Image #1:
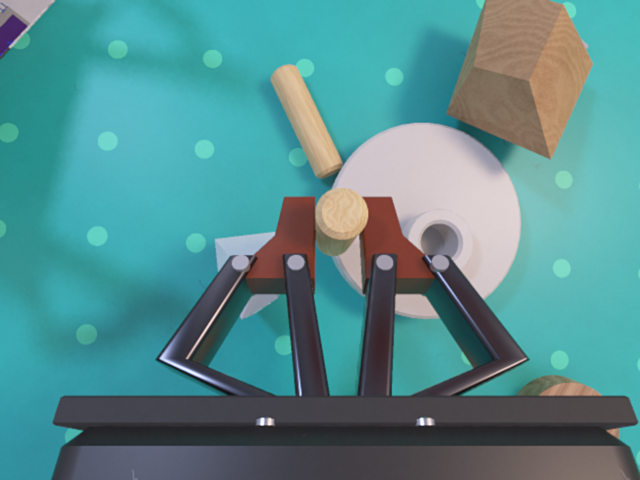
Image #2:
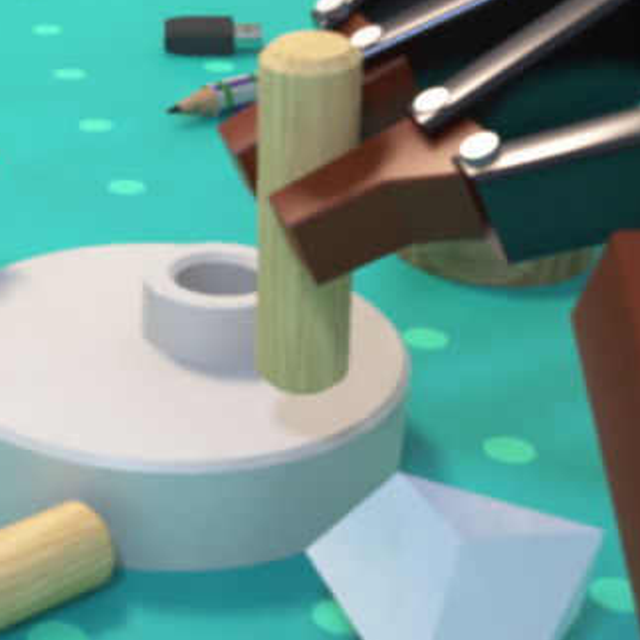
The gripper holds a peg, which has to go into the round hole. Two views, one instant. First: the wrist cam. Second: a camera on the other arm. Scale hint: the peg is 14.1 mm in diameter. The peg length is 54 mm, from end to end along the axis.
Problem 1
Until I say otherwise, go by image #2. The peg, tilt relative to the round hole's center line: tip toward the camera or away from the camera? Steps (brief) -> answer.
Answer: If it were straight, the peg would be seen about 62° from end-on
It's seen about 58° from end-on
Its tail end leans 62 - 58 = 4° toward the camera, so its tip points away from the camera
Answer: Away
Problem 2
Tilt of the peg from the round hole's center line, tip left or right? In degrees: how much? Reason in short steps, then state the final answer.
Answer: Tip at [302, 375]
50 mm back along its center line: [309, 73]
If it were straight, that would be at [329, 64]
The difference has a component of 19.9 px left
At about 7.25 px/mm, that's 19.9 / 7.25 = 2.7 mm
Its tail end leans asin(2.7 / 50) = 3° that way, so its tip points right
Answer: Right, 3 degrees
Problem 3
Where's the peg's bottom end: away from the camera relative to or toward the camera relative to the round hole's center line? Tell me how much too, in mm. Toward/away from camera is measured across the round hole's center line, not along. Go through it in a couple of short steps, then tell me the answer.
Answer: Image #2: tip at [302, 375], round hole at [220, 273]
Image #1: tip at [333, 239], round hole at [440, 242]
Let g be the gap along the axis, d the offset away from image #2's camera, and s the offset to the right in image #2
s ≈ 14.6 mm
In image #2 it looks -15.2 mm out along the axis: 0.91 g + 0.42 d - 0.01 s = -15.2
In image #1 it looks -40.5 mm out along the axis: 0.36 g + 0.83 d - 0.43 s = -40.5
Solving: g = 3.1 mm, d = -42.6 mm
Answer: Toward, 42.6 mm
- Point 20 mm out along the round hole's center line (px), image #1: [461, 240]
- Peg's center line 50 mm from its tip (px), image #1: [341, 215]
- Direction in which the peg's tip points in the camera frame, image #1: [-0.02, 0.15, 0.99]
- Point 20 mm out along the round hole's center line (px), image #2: [226, 168]
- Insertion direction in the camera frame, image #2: [0.01, 0.88, 0.48]
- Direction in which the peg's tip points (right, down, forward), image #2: [0.08, 0.84, 0.53]
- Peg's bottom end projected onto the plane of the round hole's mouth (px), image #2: [300, 392]
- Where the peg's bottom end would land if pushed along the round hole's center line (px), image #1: [332, 239]
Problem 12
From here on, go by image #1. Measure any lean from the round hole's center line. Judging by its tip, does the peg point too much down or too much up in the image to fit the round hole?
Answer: down
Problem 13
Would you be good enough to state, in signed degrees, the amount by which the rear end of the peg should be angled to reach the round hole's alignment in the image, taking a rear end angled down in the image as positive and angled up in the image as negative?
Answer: +4°
